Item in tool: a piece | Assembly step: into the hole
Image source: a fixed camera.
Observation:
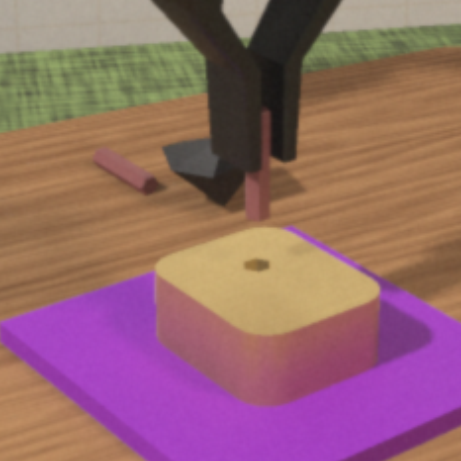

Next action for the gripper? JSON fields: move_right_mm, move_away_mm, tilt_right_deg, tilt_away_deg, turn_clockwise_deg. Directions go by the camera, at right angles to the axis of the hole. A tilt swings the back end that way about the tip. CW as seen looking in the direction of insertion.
{"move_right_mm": -0.1, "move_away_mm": 0.3, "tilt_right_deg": 0, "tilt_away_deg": 0, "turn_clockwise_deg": 0}
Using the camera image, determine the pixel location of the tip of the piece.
(257, 217)
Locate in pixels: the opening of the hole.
(257, 265)
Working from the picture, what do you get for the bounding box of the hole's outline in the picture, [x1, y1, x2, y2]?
[243, 258, 270, 271]
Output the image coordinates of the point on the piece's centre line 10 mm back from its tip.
(257, 182)
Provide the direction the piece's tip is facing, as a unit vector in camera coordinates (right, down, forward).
[-0.03, 0.94, 0.33]
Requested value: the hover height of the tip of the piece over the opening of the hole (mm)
14.1
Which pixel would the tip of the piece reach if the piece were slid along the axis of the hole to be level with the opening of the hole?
(257, 265)
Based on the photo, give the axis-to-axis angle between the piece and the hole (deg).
0
